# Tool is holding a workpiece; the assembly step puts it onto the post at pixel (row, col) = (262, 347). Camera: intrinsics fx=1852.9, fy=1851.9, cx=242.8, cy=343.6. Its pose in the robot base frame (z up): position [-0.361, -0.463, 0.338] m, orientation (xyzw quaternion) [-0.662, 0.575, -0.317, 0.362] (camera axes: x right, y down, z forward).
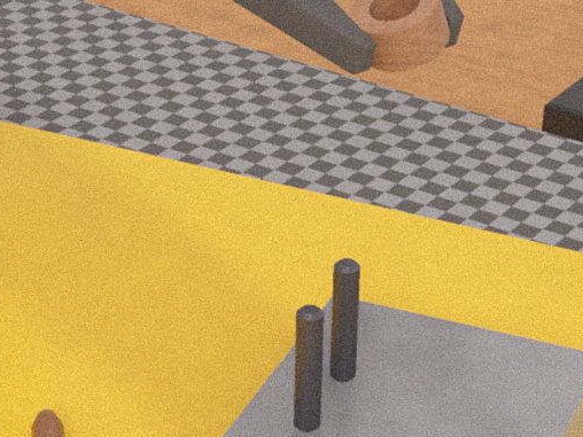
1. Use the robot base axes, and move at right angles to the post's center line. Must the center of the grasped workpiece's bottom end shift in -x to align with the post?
yes

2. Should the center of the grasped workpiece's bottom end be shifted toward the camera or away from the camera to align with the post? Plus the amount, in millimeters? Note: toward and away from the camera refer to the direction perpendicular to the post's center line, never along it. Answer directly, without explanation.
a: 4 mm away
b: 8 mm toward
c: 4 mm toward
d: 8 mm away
c

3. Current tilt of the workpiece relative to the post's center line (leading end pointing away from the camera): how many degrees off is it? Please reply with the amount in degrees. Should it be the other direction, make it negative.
14

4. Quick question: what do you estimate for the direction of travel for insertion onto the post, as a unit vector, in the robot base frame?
[0.00, 0.00, -1.00]

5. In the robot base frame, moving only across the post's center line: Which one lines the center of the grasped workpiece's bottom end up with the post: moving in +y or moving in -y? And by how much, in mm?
14 mm +y

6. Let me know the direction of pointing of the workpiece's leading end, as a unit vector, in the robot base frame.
[0.25, -0.27, -0.93]

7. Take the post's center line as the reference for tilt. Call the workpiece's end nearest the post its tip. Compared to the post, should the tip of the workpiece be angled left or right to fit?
Left.

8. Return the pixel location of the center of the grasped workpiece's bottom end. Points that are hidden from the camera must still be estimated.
[406, 43]

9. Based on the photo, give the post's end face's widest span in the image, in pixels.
18

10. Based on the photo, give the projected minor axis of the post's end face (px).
9

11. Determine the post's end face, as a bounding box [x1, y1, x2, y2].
[338, 257, 355, 266]

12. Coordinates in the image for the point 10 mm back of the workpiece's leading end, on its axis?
[397, 15]

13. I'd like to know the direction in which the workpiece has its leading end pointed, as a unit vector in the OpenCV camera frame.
[0.30, 0.67, 0.68]

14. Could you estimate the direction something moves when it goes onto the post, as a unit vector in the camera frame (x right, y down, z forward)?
[0.00, 0.84, 0.54]

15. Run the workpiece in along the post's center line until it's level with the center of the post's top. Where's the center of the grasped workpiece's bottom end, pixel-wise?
[394, 258]

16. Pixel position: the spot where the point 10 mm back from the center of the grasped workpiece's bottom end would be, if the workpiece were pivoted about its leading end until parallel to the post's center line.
[407, 9]
